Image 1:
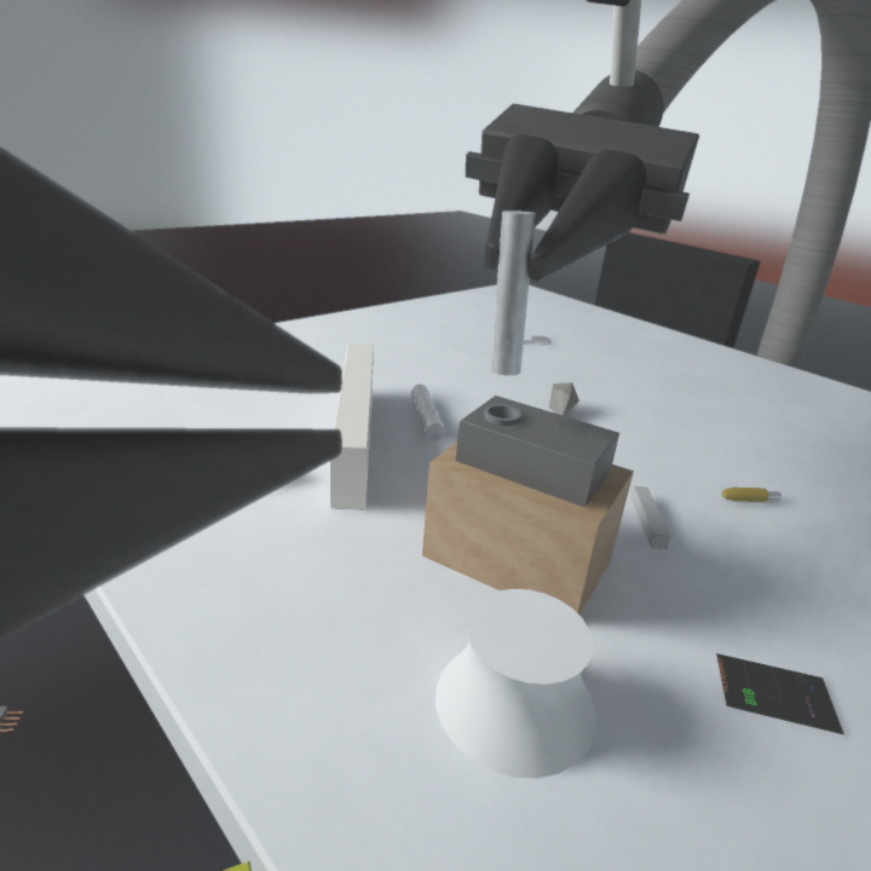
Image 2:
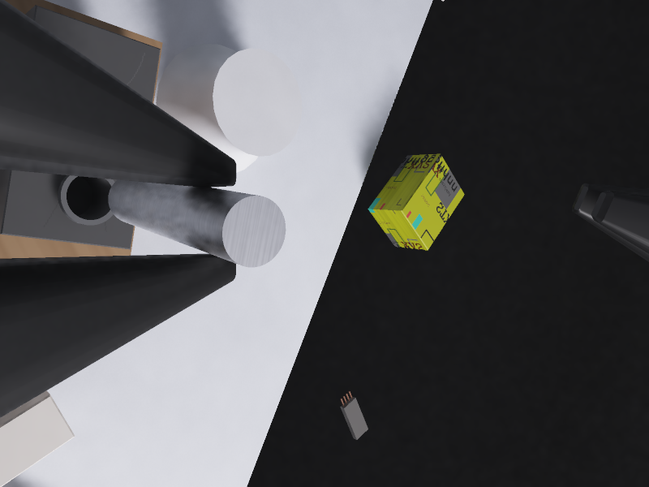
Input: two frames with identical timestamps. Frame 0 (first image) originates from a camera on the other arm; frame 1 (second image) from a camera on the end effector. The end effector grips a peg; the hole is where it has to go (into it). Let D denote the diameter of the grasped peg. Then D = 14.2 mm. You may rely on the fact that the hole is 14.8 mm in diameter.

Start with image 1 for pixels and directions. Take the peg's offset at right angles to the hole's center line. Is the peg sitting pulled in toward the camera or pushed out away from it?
Pulled in toward the camera, 4.2 mm.
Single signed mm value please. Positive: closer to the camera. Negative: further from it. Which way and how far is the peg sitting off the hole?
4.2
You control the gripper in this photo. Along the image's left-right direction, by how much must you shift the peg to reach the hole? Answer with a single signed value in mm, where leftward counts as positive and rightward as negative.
-1.2 mm
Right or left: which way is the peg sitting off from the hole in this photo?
left
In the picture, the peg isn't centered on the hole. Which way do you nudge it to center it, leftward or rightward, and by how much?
Rightward, 1.2 mm
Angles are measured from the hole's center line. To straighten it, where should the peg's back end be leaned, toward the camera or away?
It should be leaned toward the camera.
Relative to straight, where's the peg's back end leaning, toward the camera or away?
It's leaning away from the camera.
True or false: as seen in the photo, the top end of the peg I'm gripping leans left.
True
